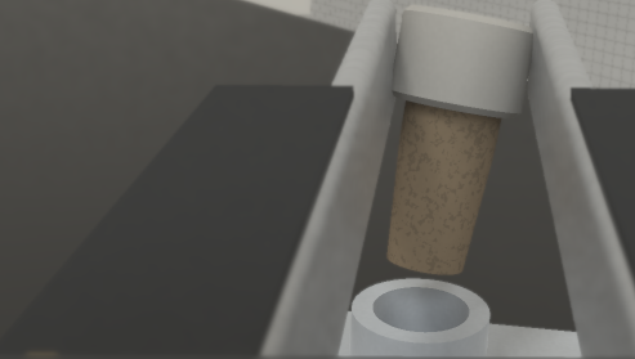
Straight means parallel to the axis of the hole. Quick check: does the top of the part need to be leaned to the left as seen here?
Yes.

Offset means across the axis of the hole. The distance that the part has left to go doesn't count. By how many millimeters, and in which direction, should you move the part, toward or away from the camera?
1.0 mm away from the camera

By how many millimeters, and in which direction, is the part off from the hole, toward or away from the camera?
1.0 mm toward the camera

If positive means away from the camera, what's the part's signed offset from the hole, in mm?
-1.0 mm

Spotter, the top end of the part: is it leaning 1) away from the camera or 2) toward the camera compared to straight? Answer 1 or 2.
1
